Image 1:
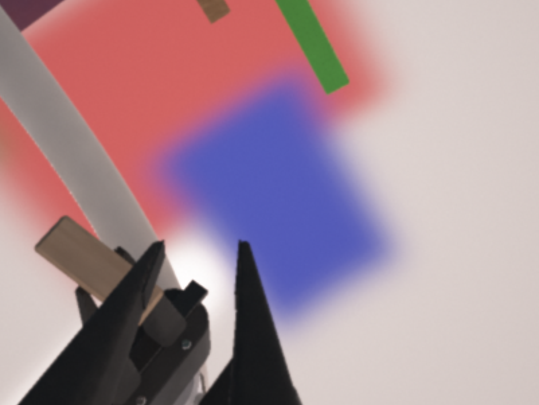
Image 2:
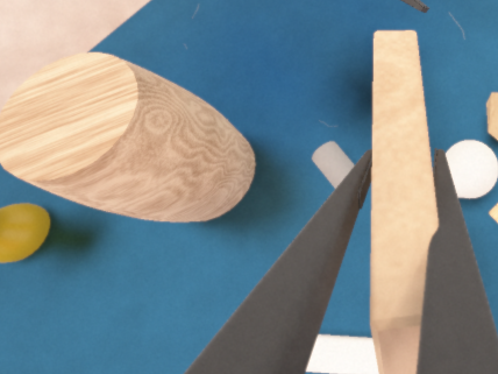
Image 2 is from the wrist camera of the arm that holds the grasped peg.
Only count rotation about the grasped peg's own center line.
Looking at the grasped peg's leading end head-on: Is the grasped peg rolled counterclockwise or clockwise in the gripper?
counterclockwise

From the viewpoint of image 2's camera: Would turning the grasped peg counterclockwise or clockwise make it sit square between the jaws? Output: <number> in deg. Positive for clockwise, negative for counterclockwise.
-4

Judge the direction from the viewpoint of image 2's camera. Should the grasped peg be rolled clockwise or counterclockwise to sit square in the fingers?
counterclockwise
